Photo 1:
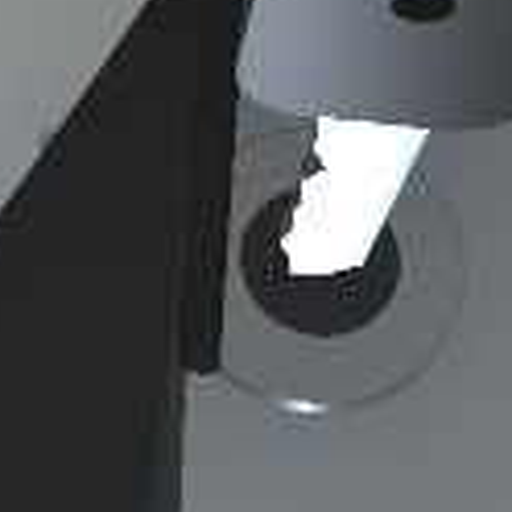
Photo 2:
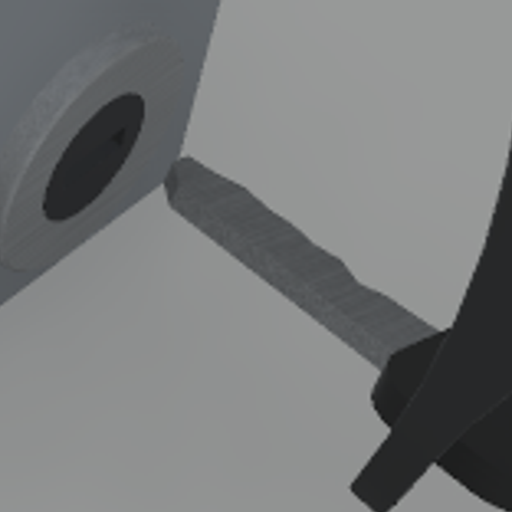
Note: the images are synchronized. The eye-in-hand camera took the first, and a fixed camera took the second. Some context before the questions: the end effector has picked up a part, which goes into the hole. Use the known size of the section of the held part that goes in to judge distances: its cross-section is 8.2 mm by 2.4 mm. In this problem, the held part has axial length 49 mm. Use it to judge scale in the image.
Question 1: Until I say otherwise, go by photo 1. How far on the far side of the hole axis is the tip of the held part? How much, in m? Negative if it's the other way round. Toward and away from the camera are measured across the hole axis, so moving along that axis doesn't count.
-0.0034

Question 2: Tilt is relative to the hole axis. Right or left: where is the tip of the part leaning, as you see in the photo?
left

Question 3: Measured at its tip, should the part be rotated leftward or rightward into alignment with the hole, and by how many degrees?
Rightward, 2°

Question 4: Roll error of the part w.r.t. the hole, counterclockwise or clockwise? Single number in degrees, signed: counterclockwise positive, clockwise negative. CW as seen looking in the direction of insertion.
-19

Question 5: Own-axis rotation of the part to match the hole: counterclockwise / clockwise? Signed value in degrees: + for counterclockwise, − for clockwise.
19

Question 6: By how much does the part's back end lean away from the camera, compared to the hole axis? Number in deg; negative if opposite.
1

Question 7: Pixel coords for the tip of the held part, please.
(306, 260)

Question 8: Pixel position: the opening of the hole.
(320, 259)

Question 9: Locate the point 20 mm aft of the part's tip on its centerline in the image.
(349, 159)

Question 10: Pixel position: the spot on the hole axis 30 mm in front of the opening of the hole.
(370, 109)

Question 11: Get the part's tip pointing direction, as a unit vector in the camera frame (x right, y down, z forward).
[-0.20, 0.54, 0.81]

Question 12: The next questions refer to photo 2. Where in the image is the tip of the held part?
(176, 168)

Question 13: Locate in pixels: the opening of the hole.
(94, 157)

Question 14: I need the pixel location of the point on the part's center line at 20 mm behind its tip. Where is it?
(337, 293)

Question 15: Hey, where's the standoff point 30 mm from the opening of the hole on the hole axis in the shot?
(343, 337)

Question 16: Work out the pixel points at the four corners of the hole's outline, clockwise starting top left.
(66, 169), (126, 124), (121, 146), (61, 190)

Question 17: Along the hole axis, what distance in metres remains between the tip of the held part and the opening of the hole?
0.0072 m

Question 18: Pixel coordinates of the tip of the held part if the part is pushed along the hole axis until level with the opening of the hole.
(117, 126)

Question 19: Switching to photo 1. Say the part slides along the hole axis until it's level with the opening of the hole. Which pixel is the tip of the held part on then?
(297, 290)
